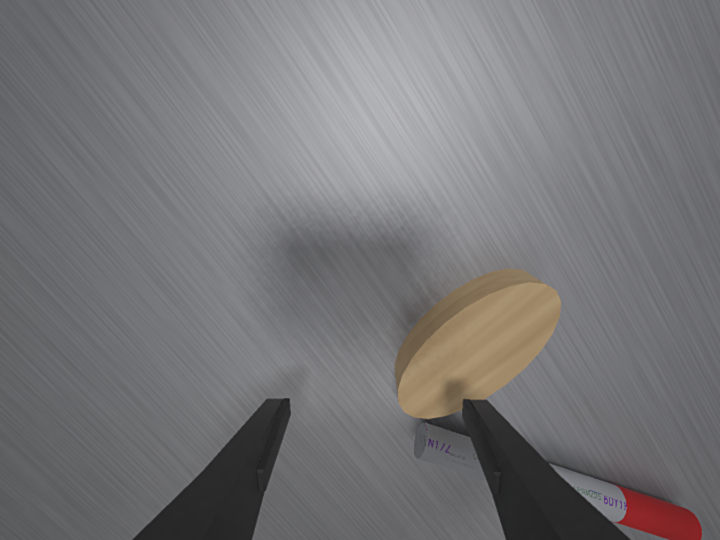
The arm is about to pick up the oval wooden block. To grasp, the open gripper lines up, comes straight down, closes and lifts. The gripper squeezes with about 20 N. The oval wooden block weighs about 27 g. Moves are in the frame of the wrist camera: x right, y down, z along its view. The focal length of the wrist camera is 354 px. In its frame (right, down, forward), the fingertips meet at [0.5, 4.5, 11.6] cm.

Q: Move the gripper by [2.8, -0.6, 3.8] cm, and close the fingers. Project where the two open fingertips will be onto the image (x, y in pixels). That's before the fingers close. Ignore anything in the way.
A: [370, 358] and [500, 358]

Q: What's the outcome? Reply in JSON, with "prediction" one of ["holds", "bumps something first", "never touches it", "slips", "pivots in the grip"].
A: {"prediction": "bumps something first"}
